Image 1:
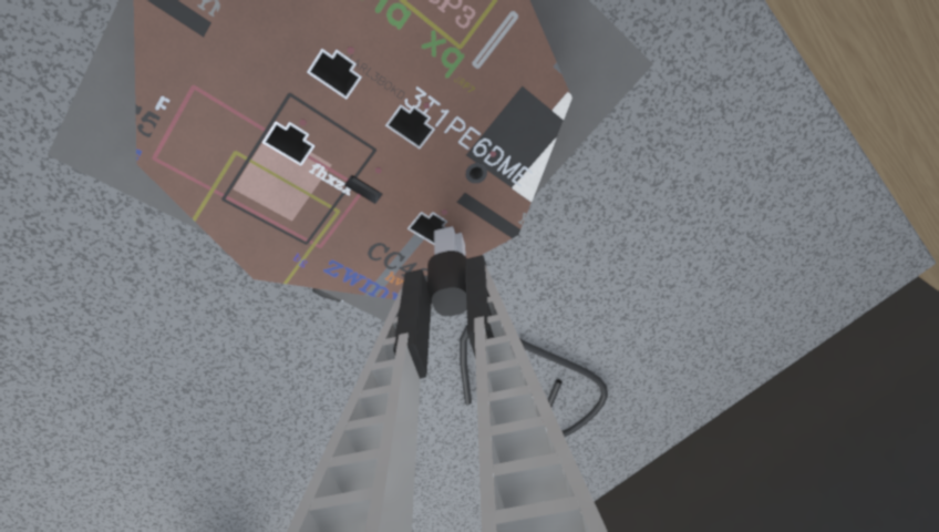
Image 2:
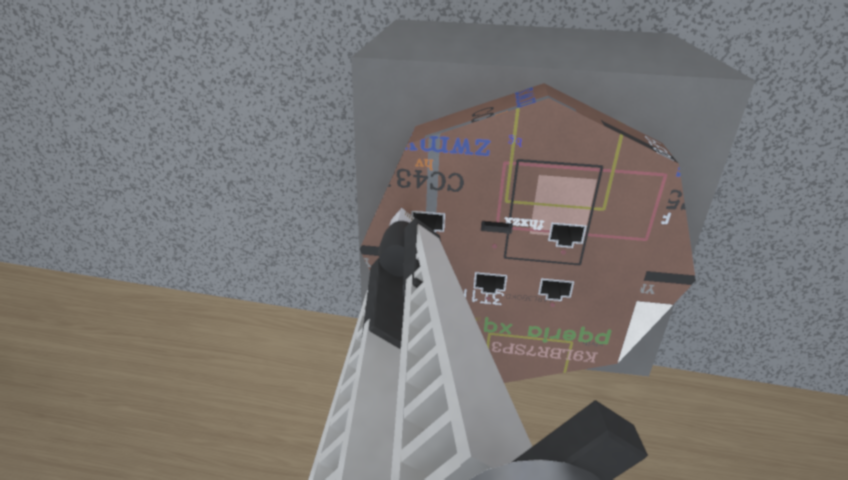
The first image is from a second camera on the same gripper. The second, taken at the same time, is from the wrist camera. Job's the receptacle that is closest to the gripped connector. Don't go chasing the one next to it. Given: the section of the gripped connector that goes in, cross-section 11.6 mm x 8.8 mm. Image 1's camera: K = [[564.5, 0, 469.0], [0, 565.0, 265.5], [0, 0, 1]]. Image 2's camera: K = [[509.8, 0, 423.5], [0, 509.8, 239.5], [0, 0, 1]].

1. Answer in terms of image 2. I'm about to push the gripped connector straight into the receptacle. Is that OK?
Not yet. Tilt the gripped connector's rear end 6° further from the camera, pivoting on its leading end. Turn it 37° anticlockwise, as seen from its rear end. Shift the gripped connector 0.75 cm to the right and 0.21 cm nearer to the camera. Then push it straight in.
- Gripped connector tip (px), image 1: [447, 241]
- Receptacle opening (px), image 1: [429, 229]
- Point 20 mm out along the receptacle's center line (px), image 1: [434, 261]
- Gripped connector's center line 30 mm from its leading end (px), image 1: [450, 296]
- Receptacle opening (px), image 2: [428, 221]
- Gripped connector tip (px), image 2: [408, 222]
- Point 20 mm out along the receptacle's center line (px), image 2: [421, 247]
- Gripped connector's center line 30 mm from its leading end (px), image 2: [398, 257]
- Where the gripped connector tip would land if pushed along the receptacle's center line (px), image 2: [408, 220]
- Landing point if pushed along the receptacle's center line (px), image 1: [447, 239]

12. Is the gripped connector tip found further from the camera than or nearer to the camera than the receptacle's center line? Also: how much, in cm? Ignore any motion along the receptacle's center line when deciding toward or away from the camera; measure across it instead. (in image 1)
Further, 0.53 cm

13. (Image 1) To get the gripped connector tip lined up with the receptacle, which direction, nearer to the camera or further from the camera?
Nearer

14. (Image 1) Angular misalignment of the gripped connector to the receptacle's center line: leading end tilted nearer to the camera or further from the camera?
Nearer

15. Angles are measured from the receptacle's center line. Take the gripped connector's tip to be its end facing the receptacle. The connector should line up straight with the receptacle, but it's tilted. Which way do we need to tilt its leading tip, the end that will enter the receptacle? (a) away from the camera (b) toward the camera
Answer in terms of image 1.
a

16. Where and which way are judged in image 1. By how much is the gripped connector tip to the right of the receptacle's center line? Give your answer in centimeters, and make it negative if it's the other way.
0.56

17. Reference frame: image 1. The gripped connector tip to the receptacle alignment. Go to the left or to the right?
Left
